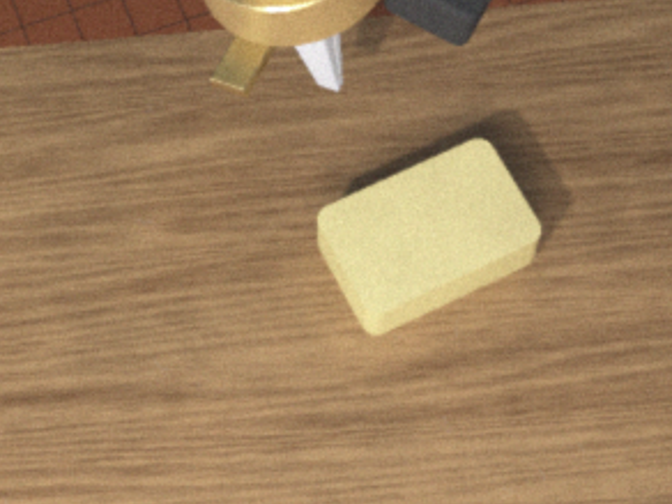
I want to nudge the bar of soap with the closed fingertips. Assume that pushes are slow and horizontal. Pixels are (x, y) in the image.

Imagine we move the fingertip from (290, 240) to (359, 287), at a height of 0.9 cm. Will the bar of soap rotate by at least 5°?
Yes
